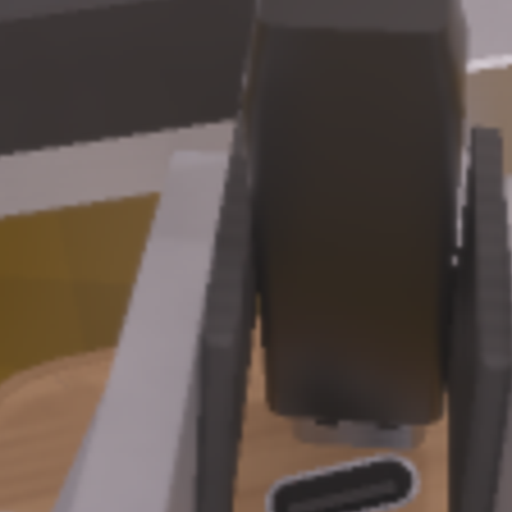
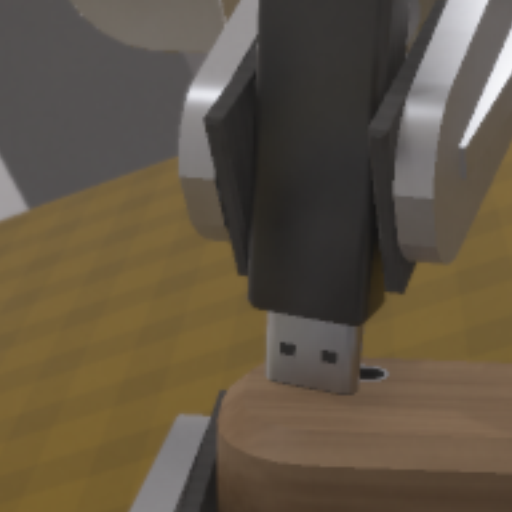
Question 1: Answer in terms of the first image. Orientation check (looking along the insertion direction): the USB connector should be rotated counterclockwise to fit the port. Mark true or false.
True
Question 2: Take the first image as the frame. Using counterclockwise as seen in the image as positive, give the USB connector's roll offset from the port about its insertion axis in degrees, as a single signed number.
-19
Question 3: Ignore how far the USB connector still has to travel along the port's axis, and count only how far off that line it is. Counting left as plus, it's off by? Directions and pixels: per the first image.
-0.8 mm
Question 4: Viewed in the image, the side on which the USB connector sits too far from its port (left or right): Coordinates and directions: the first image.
Right
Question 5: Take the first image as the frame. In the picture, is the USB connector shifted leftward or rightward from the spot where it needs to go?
It's shifted rightward.
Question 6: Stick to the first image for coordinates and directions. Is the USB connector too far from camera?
Yes
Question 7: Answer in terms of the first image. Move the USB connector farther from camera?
No
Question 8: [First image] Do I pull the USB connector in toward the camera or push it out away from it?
Pull it in toward the camera, 4.0 mm.
